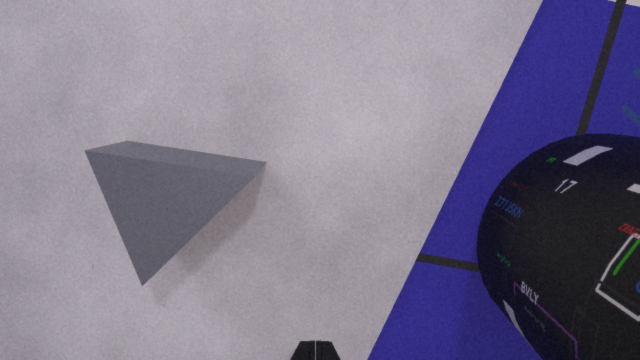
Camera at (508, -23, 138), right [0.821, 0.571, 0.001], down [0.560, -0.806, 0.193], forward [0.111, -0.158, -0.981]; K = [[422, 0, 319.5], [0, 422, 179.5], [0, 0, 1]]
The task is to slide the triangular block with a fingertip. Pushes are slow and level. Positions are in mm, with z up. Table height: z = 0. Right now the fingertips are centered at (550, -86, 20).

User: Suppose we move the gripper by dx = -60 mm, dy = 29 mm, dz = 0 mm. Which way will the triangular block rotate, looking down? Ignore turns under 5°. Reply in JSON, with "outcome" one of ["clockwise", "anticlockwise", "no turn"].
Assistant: {"outcome": "anticlockwise"}
